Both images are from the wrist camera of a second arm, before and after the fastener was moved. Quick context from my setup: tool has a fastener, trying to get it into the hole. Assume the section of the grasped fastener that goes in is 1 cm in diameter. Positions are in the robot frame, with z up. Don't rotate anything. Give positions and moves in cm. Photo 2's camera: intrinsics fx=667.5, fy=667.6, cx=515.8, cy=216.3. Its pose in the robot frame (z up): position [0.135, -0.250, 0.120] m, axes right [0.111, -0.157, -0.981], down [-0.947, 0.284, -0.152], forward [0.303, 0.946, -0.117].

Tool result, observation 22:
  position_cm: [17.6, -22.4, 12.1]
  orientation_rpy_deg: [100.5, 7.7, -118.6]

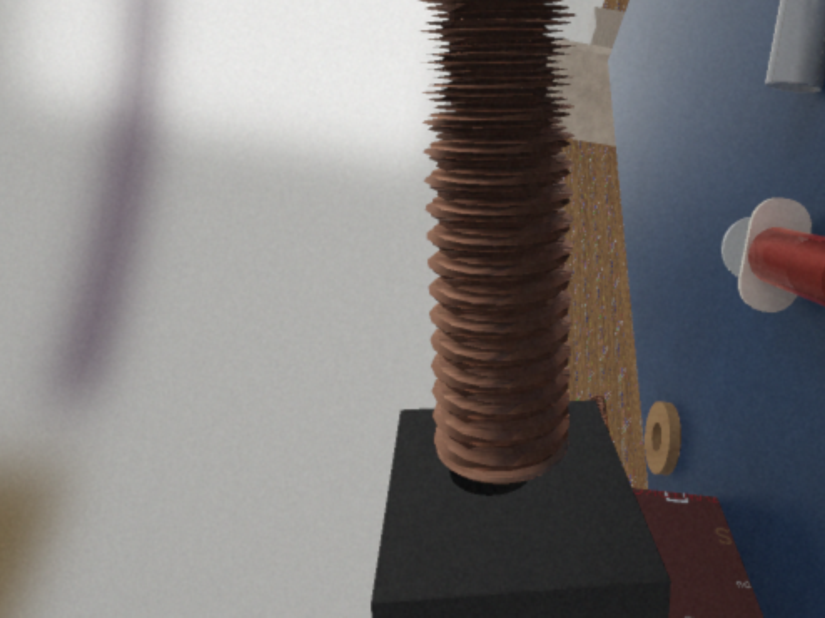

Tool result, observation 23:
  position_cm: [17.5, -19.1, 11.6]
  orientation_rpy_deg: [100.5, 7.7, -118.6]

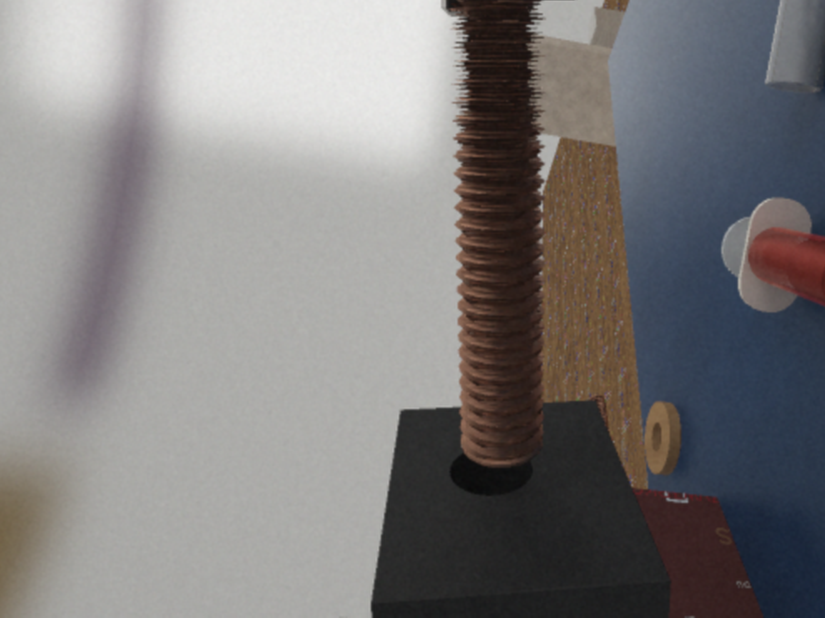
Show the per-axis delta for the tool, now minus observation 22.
[-0.1, 3.3, -0.5]

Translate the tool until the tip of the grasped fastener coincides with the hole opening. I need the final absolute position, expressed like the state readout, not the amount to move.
[17.2, -18.7, 11.6]
